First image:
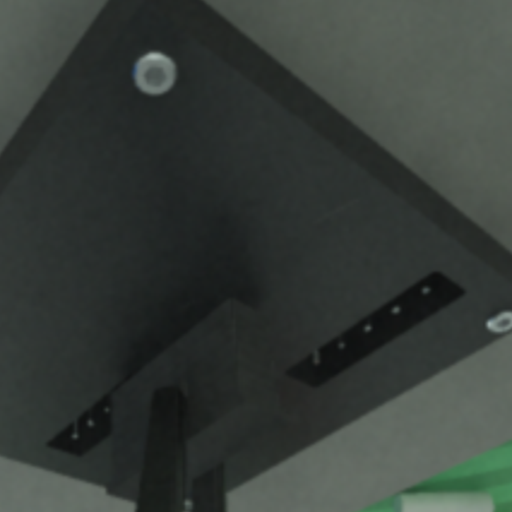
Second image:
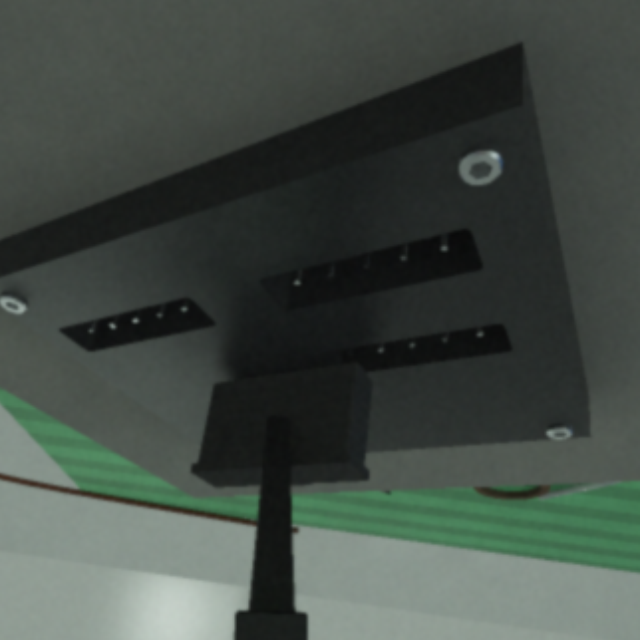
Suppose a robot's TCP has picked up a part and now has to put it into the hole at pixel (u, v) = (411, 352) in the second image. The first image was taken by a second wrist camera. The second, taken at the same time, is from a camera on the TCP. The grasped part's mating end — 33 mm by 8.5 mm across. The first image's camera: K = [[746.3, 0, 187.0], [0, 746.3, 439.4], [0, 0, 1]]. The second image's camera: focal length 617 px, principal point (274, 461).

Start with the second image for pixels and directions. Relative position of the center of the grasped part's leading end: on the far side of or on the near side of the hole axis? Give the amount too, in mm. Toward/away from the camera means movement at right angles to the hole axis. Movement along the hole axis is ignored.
Far side, 13 mm

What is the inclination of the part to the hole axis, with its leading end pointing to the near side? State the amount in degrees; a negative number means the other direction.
0.0

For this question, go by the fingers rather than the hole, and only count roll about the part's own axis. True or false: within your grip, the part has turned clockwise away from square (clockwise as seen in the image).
False

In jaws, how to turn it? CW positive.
+29.2°

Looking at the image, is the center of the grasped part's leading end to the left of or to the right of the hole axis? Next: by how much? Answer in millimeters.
Left, 22 mm

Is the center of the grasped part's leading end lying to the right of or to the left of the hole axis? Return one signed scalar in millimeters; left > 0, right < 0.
+22

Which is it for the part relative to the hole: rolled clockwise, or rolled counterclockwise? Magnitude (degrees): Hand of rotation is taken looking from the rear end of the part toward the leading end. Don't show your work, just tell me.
Clockwise, 0.3°

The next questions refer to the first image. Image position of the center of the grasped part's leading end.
(184, 357)

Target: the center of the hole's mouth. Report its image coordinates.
(107, 416)

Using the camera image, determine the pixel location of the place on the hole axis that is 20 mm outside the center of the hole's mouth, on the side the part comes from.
(107, 507)

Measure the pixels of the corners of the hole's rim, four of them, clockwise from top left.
(43, 445), (138, 366), (178, 383), (80, 457)

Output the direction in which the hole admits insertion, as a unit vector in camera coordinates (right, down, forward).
[-0.05, -0.86, 0.51]

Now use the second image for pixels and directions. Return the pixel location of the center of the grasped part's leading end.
(290, 382)

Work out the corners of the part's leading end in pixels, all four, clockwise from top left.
(212, 382), (358, 360), (374, 383), (233, 401)

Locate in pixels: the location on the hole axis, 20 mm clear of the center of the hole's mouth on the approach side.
(403, 453)

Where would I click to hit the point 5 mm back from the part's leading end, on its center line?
(286, 404)

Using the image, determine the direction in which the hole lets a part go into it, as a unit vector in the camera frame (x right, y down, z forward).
[0.15, -0.92, 0.36]

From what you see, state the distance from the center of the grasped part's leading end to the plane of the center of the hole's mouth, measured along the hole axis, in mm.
2 mm

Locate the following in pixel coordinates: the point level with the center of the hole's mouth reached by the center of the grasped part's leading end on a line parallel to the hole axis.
(291, 374)

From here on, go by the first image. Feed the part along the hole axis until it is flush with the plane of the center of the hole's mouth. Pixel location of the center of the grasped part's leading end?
(183, 348)
